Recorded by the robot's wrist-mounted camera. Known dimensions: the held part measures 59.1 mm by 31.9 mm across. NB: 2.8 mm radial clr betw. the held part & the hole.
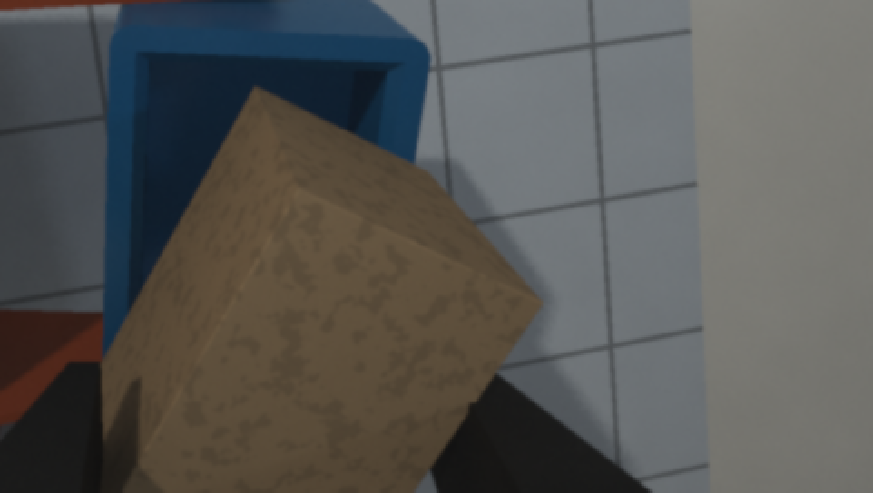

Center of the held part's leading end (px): (254,281)
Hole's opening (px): (255,254)
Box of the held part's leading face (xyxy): [87, 85, 427, 450]
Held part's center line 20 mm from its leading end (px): (271,358)
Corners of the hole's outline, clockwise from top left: (148,64), (391,74), (343,411), (135,412)
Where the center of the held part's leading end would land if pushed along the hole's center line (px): (252,272)
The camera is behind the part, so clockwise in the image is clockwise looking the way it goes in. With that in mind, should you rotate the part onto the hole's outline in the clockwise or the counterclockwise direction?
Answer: Rotate it in the counterclockwise direction.
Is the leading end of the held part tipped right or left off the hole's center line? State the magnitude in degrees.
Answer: 1° left
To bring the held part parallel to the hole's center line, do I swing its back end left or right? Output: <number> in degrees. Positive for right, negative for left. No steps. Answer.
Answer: -1
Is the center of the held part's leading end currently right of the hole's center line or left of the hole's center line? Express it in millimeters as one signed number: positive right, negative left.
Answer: -1.0
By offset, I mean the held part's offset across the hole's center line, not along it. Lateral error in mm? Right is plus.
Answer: -1.0 mm
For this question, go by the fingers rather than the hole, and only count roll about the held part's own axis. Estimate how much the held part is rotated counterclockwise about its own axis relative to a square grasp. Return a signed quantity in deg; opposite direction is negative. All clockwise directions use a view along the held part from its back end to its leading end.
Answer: -27
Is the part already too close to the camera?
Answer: No
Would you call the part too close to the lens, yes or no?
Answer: No
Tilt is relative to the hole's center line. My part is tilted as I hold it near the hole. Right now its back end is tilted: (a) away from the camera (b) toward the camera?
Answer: b
